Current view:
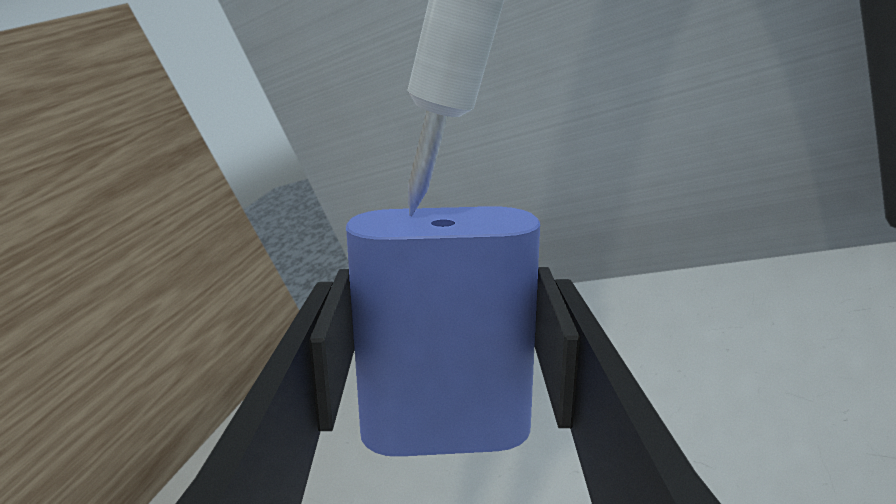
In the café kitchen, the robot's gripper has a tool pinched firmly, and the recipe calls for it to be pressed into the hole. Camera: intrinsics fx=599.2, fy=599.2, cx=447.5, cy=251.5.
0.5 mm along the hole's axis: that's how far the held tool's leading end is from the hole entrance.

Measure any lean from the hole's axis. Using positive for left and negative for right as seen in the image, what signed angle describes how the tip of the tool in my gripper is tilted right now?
15°
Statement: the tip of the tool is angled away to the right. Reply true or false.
false
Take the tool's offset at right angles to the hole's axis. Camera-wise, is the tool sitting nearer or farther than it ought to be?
farther
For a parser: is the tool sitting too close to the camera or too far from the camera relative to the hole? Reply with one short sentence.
It is too far from the camera.
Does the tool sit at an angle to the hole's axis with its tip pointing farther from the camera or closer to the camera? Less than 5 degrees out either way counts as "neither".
neither
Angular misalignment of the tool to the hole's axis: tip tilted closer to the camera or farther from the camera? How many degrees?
4 degrees farther
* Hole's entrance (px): (443, 223)
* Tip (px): (410, 215)
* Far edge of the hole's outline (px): (442, 219)
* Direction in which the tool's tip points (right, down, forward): [-0.26, 0.89, 0.38]
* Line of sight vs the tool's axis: 70 degrees
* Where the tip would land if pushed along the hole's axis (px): (410, 218)
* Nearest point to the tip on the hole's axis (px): (442, 220)
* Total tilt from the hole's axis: 16 degrees
